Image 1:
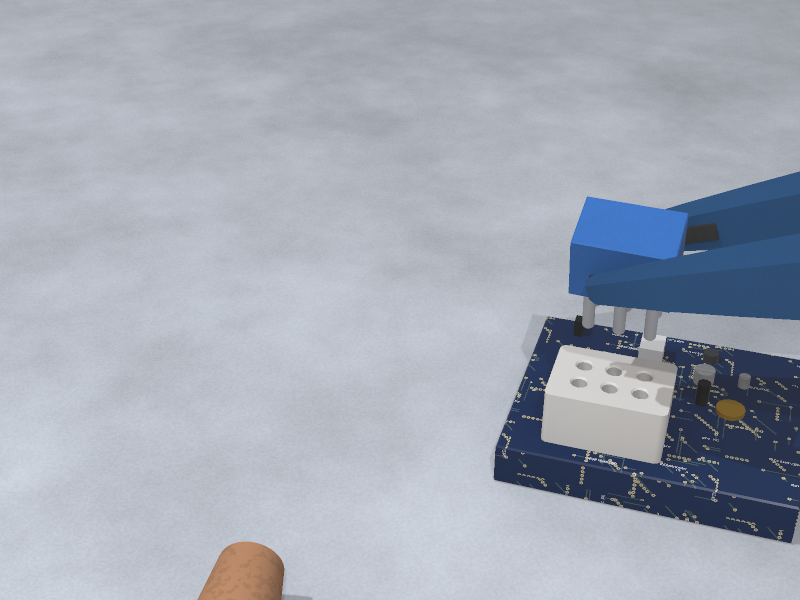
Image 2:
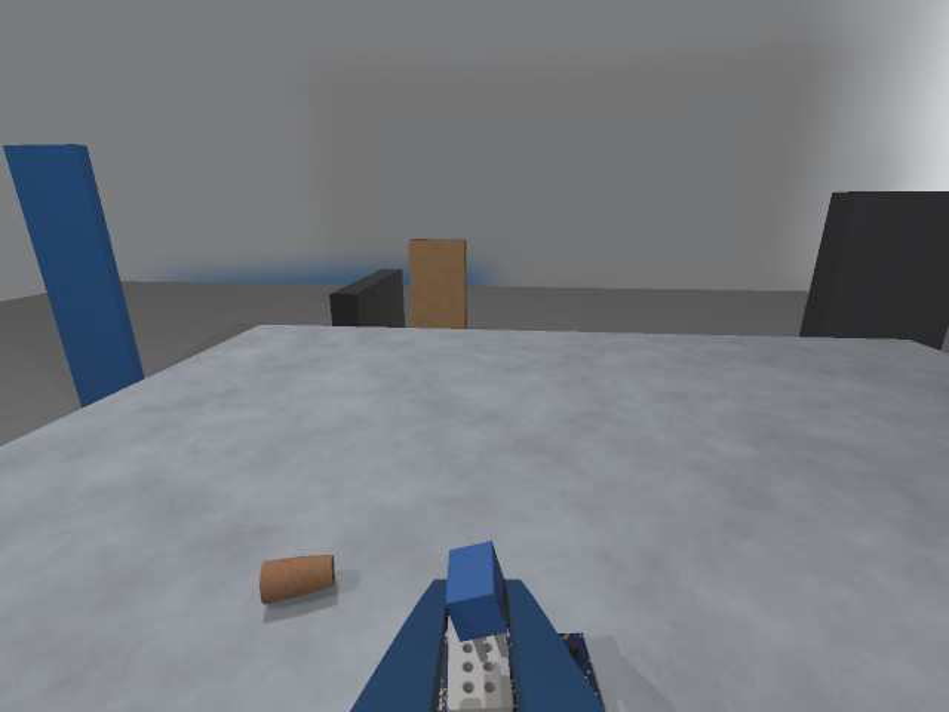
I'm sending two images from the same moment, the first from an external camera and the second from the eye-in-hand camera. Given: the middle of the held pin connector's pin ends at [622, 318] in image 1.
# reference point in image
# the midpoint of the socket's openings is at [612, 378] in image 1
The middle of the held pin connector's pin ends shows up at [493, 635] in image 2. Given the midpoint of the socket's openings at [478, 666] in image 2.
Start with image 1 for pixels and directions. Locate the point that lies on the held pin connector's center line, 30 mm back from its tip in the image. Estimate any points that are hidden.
[629, 235]

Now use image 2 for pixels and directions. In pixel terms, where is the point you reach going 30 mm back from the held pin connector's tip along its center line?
[472, 576]

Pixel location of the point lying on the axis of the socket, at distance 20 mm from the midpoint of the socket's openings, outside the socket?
[478, 627]

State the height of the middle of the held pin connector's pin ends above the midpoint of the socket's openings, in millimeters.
15 mm

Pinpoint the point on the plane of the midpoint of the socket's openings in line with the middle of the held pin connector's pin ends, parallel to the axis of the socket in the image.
[493, 665]

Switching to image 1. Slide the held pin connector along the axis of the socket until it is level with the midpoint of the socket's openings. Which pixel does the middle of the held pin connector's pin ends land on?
[615, 367]

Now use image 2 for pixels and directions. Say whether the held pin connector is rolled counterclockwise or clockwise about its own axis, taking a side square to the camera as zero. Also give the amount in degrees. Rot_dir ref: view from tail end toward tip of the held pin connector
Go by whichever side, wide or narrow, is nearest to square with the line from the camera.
clockwise, 15°

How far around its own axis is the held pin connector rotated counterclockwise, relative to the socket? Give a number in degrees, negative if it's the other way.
-2

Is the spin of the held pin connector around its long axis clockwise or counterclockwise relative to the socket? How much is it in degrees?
clockwise, 2°

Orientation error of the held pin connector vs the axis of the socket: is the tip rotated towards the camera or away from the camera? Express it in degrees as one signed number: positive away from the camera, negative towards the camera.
1

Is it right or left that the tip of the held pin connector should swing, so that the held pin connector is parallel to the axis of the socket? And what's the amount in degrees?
left, 16°

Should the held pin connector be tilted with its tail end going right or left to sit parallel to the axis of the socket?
right

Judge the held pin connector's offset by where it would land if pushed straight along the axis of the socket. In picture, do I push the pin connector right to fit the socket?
No

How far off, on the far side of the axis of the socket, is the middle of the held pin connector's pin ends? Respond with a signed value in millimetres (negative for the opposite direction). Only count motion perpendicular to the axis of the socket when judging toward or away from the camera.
0

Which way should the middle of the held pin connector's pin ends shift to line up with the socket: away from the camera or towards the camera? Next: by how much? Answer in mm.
0 mm
